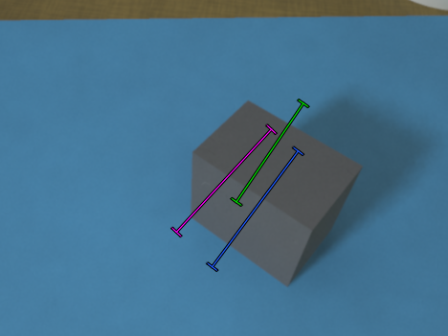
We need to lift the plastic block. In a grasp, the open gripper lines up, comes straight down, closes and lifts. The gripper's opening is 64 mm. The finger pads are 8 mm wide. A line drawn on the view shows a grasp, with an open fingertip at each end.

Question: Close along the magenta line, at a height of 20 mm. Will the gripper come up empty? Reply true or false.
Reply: false
